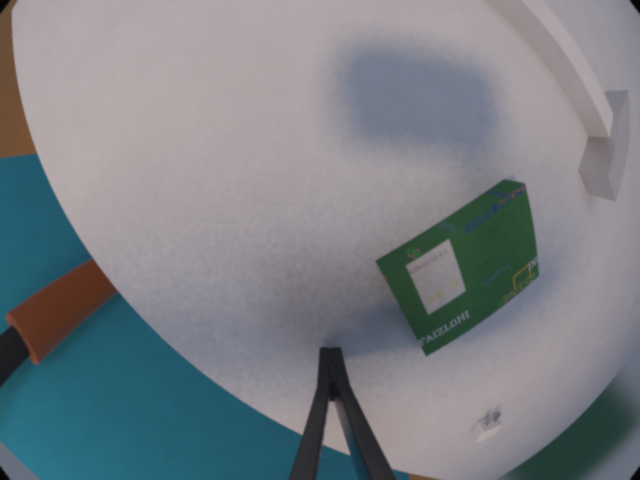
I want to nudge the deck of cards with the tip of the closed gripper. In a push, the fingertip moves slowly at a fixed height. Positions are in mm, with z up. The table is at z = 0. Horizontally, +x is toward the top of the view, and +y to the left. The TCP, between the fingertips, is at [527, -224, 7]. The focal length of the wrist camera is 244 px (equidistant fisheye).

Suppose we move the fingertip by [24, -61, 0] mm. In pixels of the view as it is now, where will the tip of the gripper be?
[436, 318]

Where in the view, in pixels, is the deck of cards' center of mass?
[471, 270]

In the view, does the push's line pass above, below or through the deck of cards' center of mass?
Below it

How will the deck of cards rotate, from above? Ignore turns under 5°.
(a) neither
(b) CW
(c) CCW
c
